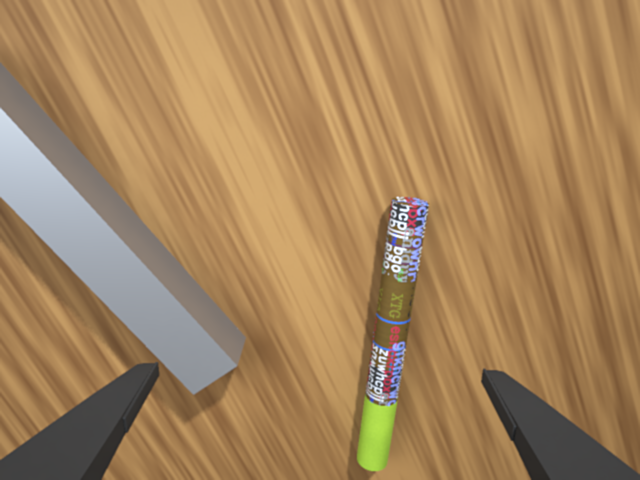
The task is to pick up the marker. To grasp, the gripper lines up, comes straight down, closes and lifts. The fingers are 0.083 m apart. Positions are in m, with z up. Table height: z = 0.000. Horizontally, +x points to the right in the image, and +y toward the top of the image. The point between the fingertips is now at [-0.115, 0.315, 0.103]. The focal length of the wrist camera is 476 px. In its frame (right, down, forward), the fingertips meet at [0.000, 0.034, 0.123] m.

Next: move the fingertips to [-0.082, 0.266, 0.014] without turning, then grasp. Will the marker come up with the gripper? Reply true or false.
false

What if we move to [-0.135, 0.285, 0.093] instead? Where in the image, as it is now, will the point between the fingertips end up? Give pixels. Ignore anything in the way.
[254, 437]

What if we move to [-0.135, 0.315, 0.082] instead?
[254, 329]

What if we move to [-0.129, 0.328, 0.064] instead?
[278, 266]

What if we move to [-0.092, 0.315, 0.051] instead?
[385, 287]
